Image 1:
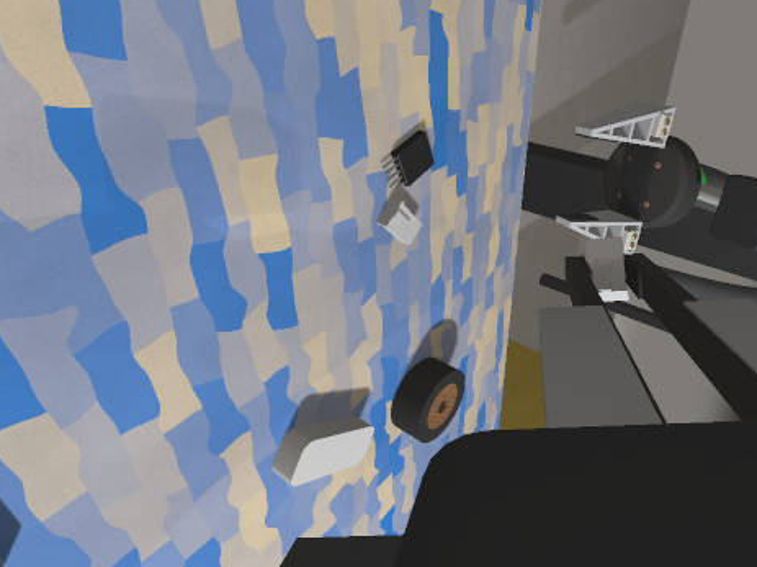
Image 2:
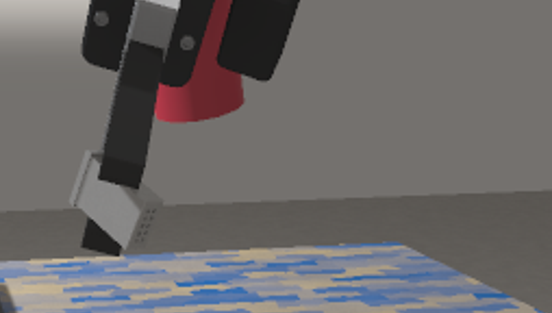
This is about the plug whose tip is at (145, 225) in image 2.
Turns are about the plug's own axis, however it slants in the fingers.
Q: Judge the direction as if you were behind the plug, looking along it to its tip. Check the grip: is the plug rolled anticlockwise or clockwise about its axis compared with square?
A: Anticlockwise
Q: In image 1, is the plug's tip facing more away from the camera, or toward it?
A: Away
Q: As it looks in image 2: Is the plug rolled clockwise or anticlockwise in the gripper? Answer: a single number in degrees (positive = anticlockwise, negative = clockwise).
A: -13.1
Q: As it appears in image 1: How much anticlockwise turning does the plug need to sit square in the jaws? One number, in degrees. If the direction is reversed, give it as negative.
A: -13.1
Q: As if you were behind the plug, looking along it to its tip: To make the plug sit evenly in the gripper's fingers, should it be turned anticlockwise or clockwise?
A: Clockwise
